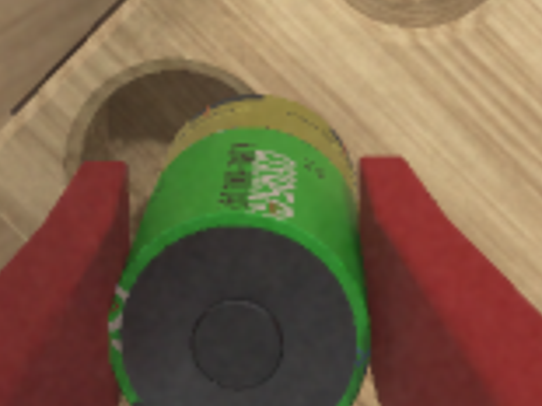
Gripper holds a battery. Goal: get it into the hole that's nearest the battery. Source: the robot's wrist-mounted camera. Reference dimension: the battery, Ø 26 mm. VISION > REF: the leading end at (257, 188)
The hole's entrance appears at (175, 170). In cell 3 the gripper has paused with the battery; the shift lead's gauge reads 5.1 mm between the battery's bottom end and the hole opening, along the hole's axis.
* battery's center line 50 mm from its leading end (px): (237, 340)
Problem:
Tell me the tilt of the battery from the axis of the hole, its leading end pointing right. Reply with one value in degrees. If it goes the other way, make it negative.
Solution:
-1.2
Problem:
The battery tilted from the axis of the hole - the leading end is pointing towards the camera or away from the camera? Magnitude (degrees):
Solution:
towards, 0.7°
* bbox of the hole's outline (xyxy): [78, 73, 274, 265]
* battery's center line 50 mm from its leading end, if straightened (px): (229, 332)
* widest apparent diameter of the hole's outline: 198 px
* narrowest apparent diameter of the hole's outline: 191 px
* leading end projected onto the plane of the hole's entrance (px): (260, 178)
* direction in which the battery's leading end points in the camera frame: [0.08, -0.12, 0.99]
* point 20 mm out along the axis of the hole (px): (157, 213)
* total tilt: 1.4°
